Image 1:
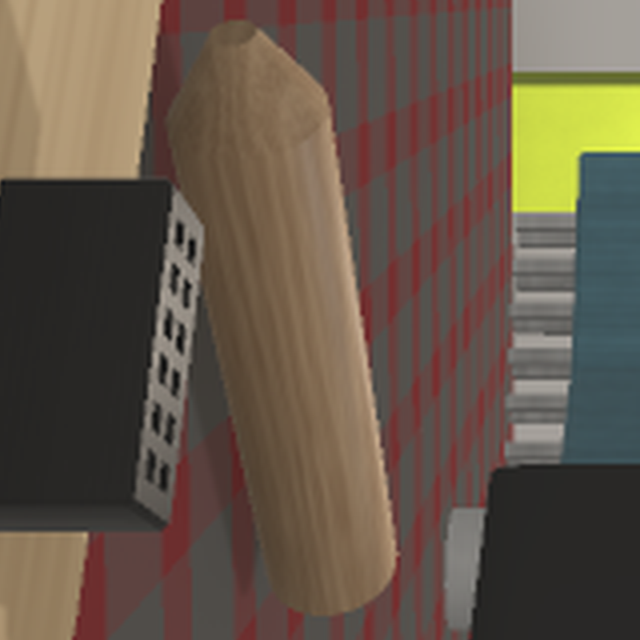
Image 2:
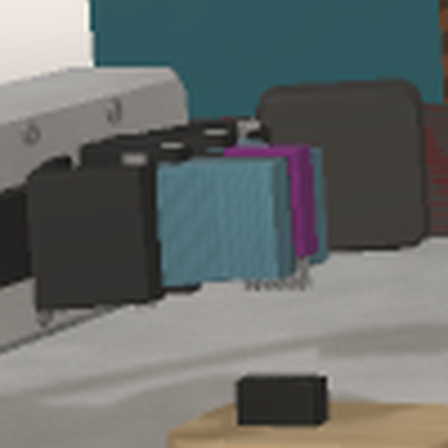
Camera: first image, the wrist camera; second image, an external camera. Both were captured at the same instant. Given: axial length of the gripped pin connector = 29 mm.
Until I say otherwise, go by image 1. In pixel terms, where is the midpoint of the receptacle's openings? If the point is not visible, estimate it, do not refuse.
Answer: [172, 354]

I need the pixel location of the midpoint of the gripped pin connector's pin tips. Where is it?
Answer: [512, 341]

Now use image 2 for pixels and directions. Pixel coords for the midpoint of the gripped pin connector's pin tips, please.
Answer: [277, 289]

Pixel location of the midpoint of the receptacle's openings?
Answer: [280, 377]

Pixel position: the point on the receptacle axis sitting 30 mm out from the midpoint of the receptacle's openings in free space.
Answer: [270, 230]

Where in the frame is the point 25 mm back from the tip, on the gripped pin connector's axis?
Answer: [269, 166]

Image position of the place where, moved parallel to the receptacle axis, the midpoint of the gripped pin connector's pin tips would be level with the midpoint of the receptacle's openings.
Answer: [283, 378]

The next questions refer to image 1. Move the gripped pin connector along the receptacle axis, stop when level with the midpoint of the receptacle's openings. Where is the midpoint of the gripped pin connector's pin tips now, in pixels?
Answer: [178, 340]
